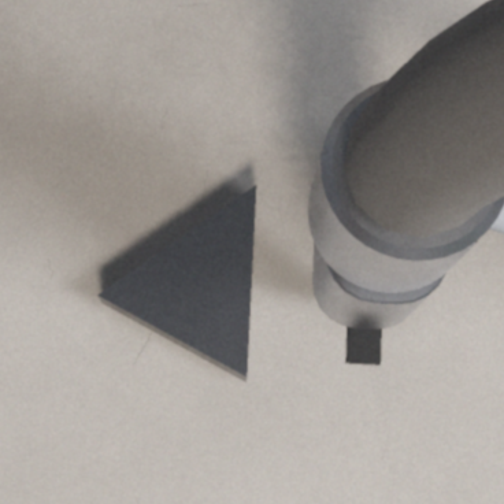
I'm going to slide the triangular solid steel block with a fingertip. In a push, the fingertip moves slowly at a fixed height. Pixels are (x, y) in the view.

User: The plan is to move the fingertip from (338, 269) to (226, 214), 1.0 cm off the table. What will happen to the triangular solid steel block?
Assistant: It slides, and turns counterclockwise by about 20° (seen from above).
